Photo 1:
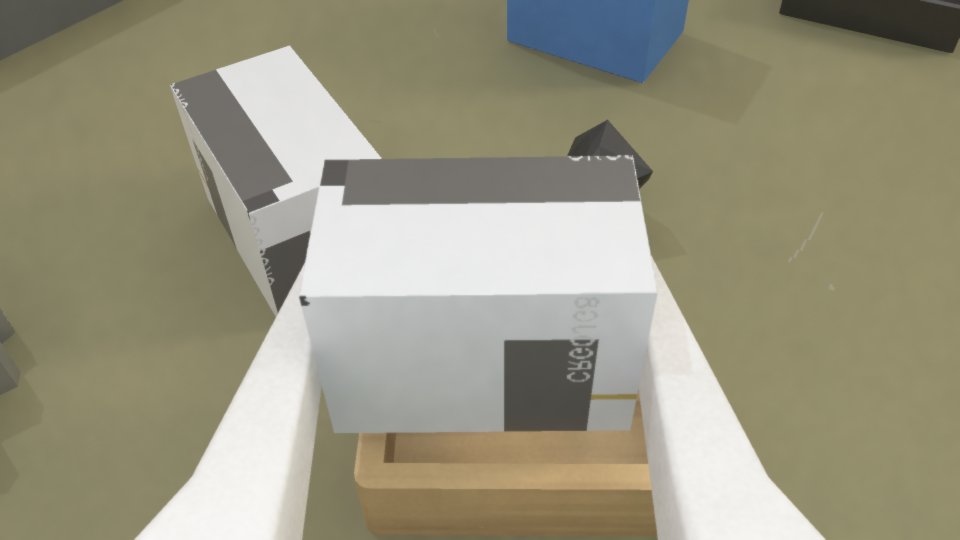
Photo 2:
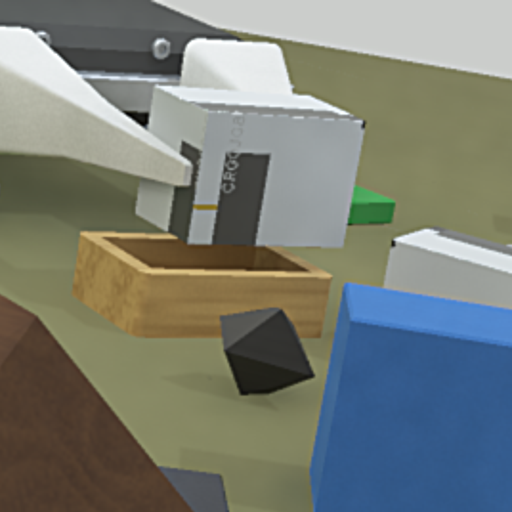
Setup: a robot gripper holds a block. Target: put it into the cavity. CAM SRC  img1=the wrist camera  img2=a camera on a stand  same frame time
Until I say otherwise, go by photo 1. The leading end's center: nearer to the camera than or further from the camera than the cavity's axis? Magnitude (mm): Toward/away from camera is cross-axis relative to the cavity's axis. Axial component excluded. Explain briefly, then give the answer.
Photo 1: leading end at (481,362), cavity at (527,391)
Photo 2: leading end at (239,231), cavity at (206,254)
Let g be the gap along the axis, d the offset away from photo 1's camera, and s the offset to the right in photo 1
s ≈ -6.9 mm
In photo 1 it looks 4.1 mm out along the axis: 0.57 g + 0.82 d + 0.04 s = 4.1
In photo 2 it looks 6.5 mm out along the axis: 0.97 g - 0.2 d - 0.12 s = 6.5
Solving: g = 6.1 mm, d = 1.1 mm
So: further, 1.1 mm
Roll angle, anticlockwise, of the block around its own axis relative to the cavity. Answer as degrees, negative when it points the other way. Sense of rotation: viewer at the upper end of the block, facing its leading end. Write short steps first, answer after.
Across its leading end, its midline runs from (343,363) to (620,360)
Matched to the cavity, that would run from (343,361) to (620,362)
So it's rolled about 1° anticlockwise
So: 1
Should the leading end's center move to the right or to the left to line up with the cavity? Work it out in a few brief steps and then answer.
Leading end at (481,362), cavity at (527,391)
Gap along the axis ≈ 6.1 mm
Pushed straight in, it lands at (482,385)
Its miss has a component of 44.9 px to the left
Scale that way ≈ 6.47 px/mm
Offset = 44.9 / 6.47 = 6.9 mm
So: right
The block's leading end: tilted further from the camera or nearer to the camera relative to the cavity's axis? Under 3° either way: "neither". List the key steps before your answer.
If it were straight, the block would be seen about 37° from end-on
It's seen about 37° from end-on
Its upper end leans 37 - 37 = 0°
So: neither
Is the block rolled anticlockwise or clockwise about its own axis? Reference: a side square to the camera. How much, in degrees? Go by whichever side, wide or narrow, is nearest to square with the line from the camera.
clockwise, 1°
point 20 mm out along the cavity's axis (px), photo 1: (530,307)
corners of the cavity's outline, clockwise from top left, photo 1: (397,327), (655,328), (675,464), (383,463)
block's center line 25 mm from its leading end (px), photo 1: (478,245)
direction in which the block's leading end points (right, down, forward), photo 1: [0.02, 0.68, 0.74]
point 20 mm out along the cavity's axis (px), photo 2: (220,168)
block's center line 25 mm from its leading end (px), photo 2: (257,123)
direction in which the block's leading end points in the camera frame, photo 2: [-0.17, 0.92, 0.35]
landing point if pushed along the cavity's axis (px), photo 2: (234,256)
